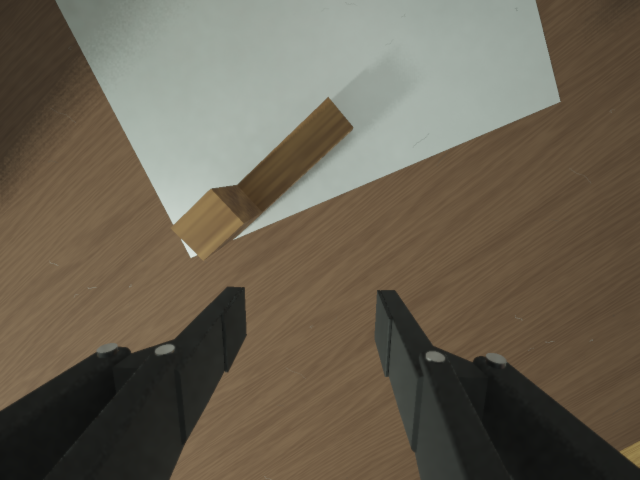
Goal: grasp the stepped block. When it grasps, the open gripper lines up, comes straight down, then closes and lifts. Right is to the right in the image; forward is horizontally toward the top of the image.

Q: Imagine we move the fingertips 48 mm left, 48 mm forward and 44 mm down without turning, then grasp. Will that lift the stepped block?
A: No

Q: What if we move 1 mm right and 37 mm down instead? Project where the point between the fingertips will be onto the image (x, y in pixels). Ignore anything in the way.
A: (316, 283)

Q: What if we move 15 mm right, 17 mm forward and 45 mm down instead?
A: (342, 249)

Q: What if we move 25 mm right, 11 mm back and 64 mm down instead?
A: (355, 284)

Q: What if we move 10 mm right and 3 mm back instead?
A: (332, 320)

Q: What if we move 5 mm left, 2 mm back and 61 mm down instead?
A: (308, 272)

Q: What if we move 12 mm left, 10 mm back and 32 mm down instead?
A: (292, 303)

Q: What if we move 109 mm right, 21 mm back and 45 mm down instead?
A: (503, 314)

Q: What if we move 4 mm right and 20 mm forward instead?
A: (319, 269)
